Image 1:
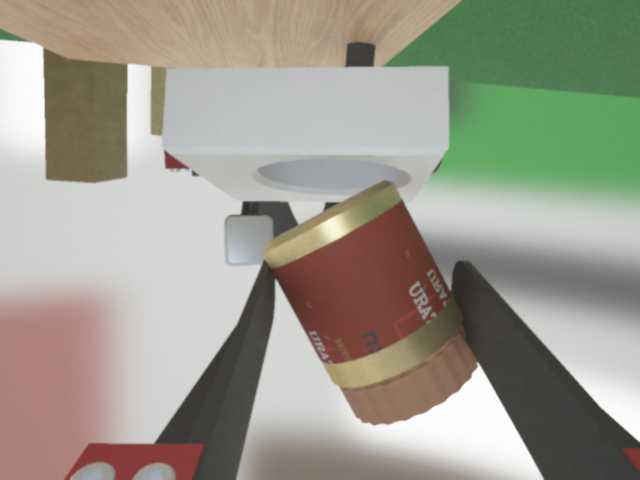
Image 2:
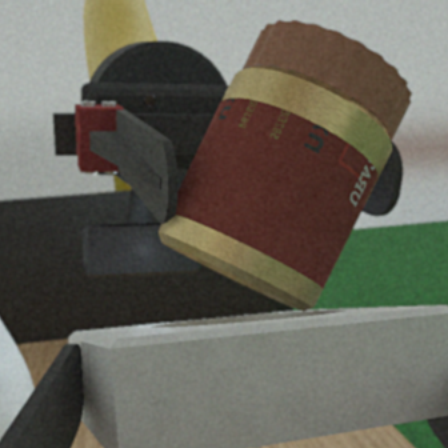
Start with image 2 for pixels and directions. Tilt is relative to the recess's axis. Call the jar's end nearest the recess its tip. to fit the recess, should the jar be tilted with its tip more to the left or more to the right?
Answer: right
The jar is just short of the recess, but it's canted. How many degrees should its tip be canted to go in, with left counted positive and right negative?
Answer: -31°
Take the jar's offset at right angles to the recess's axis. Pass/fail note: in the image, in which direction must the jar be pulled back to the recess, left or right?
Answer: Right
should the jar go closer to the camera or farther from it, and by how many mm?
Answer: closer to the camera, 4 mm
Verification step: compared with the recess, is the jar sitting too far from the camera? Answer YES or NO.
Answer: YES
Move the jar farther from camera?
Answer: No
